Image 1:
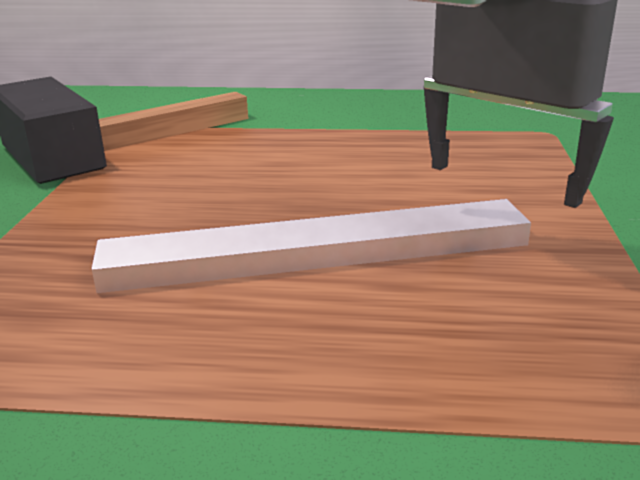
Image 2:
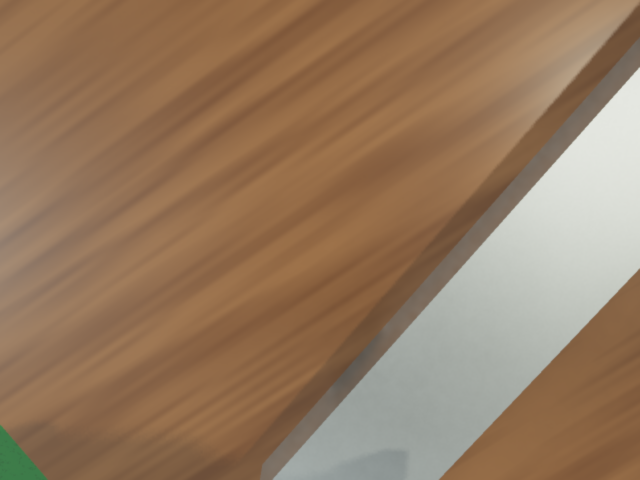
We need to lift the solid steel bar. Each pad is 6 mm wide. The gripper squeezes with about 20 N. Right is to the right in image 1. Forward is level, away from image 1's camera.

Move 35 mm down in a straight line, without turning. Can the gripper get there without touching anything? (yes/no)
no
